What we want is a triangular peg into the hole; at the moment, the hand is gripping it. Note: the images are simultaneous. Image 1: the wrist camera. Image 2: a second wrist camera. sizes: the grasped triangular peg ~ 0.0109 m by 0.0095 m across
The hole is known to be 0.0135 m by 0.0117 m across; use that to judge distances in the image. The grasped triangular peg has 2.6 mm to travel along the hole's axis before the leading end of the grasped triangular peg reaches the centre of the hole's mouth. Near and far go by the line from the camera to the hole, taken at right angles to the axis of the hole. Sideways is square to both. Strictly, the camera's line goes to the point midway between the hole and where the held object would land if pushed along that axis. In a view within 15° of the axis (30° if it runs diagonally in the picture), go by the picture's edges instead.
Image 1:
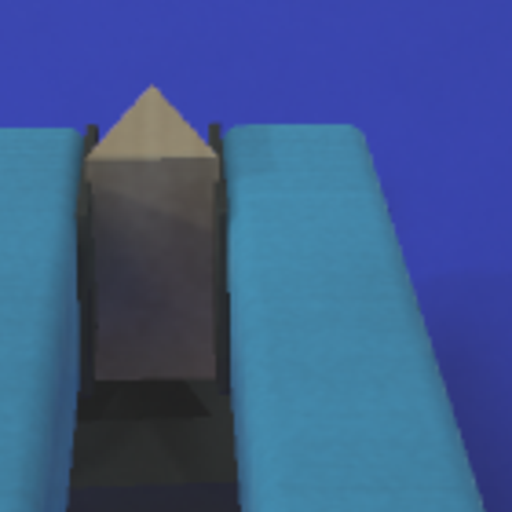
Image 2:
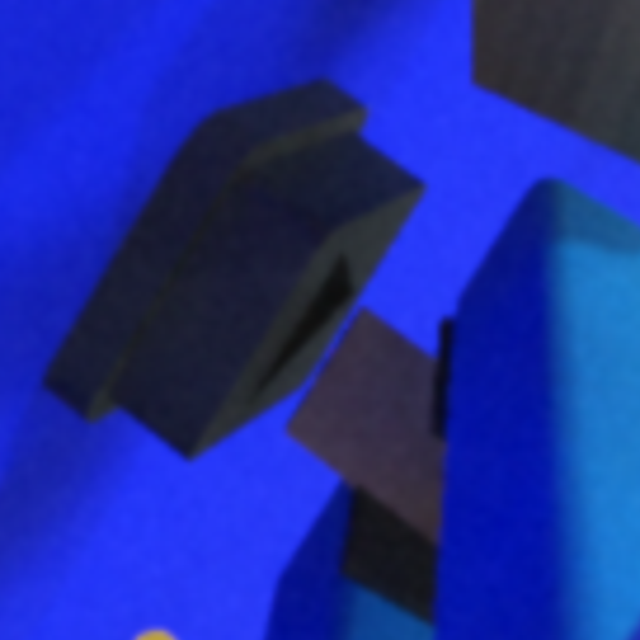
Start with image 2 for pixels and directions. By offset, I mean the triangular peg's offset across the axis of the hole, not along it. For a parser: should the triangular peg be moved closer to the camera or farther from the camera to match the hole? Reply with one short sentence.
It should be moved closer to the camera.
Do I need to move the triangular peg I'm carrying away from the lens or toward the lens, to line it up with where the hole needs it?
I need to move it toward the lens.
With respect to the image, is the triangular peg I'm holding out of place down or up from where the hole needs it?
down
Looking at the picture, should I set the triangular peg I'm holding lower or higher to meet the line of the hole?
higher
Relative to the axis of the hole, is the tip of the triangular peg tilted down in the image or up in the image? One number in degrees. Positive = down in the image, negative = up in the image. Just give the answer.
0
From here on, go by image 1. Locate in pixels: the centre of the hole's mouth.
[136, 384]
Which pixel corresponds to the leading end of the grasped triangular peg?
[156, 353]
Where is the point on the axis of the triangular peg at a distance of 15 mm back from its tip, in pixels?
[154, 228]
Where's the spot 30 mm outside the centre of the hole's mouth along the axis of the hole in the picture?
[129, 124]
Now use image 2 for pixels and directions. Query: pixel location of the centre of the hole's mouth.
[315, 316]
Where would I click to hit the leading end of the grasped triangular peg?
[336, 356]
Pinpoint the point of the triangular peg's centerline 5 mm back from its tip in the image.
[393, 399]
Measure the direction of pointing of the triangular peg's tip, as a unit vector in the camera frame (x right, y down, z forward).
[-0.81, -0.54, 0.25]
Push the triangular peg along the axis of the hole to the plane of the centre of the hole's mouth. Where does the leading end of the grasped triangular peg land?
[307, 334]
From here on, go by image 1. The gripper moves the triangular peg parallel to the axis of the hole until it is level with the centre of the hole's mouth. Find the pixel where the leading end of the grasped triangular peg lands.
[156, 373]
